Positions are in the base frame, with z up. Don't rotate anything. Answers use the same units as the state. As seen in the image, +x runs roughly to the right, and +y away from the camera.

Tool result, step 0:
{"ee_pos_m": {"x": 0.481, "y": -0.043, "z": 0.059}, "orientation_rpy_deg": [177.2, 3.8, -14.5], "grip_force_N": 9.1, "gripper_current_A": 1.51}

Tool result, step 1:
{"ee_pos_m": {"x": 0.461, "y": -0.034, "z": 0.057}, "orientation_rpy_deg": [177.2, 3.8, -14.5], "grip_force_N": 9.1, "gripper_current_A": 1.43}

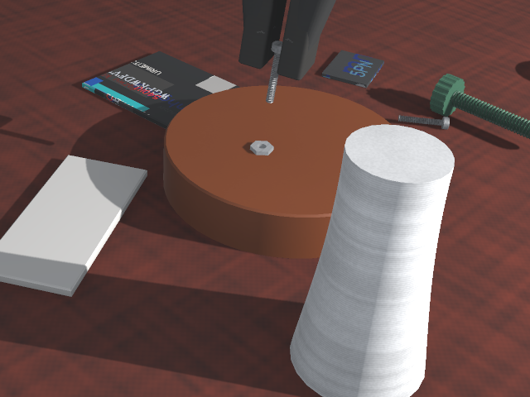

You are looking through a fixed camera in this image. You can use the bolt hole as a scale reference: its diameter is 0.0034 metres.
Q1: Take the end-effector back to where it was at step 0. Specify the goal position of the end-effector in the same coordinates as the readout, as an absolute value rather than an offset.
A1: {"x": 0.481, "y": -0.043, "z": 0.059}
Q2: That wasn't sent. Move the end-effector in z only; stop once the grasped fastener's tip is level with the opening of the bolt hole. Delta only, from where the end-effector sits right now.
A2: {"x": 0.000, "y": 0.000, "z": -0.021}
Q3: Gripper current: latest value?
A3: 1.43 A
